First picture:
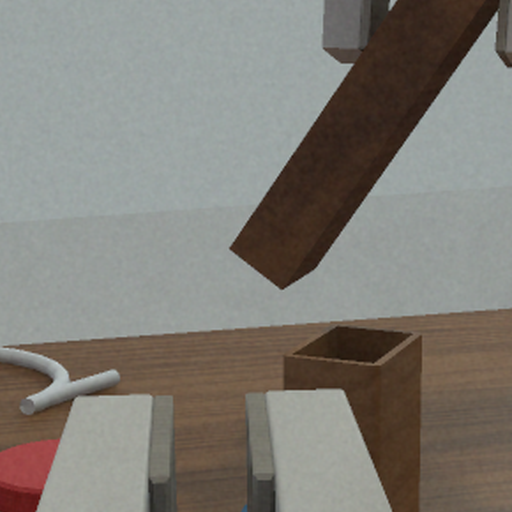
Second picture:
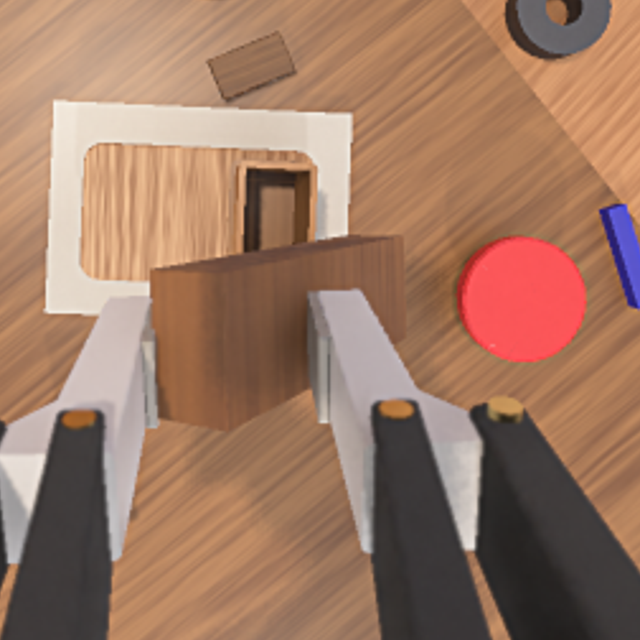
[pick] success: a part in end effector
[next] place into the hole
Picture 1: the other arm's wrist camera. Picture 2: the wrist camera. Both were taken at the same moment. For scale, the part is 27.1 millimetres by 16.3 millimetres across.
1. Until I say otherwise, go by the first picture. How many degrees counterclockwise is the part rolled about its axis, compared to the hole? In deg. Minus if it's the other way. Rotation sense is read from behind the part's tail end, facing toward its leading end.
4

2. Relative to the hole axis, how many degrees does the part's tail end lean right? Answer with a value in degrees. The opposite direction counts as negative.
33

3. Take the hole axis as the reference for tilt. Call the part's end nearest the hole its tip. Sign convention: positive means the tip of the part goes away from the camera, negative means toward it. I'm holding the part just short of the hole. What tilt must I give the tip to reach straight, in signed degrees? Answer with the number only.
-11

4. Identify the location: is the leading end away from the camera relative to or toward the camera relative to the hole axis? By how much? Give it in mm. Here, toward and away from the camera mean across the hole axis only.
Away, 24 mm

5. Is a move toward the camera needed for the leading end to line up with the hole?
Yes

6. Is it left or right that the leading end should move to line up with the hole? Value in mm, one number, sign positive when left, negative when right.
-20

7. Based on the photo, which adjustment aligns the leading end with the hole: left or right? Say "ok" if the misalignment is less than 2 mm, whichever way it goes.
Right
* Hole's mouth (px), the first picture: [354, 343]
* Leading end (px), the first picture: [273, 259]
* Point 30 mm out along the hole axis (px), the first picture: [355, 214]
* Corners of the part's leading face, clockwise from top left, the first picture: [228, 249], [264, 231], [314, 269], [281, 290]
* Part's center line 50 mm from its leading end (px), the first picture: [386, 95]
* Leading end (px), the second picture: [376, 285]
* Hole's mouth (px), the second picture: [276, 220]
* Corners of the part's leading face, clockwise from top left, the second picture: [347, 235], [404, 235], [407, 337], [350, 332]
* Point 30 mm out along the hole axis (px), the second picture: [285, 225]
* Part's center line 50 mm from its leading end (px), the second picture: [287, 314]
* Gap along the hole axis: 15 mm
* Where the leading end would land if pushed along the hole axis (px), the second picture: [366, 278]
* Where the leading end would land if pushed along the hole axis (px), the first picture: [272, 318]

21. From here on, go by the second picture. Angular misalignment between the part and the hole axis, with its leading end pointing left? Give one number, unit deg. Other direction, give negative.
-34

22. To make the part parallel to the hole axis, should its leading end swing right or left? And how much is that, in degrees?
Left, 34°
